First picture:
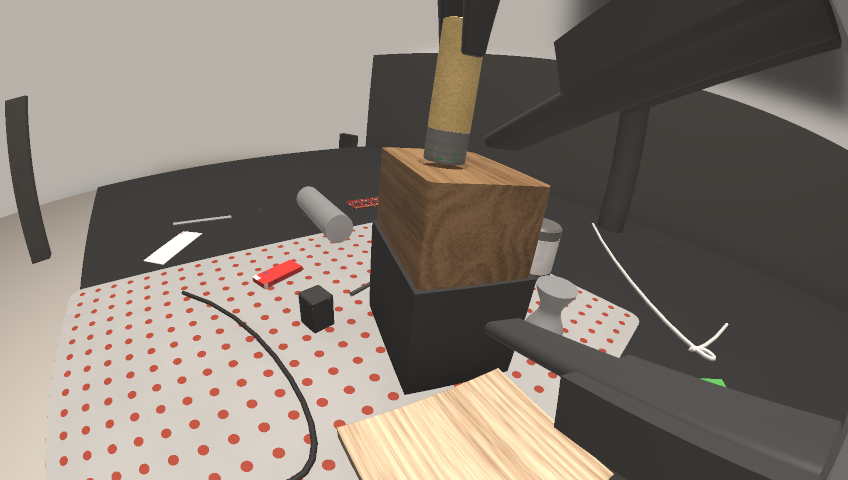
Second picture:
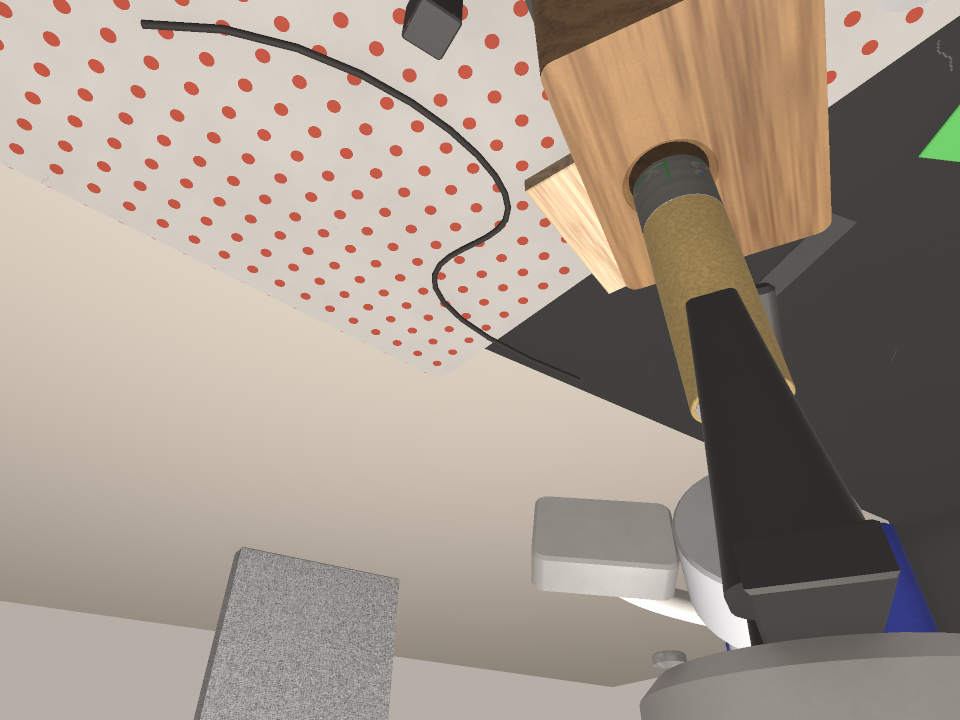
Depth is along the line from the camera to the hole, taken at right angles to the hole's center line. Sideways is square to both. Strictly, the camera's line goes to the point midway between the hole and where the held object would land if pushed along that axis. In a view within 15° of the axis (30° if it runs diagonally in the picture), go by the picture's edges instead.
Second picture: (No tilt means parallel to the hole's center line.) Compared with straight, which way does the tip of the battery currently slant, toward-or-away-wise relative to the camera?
Toward the camera
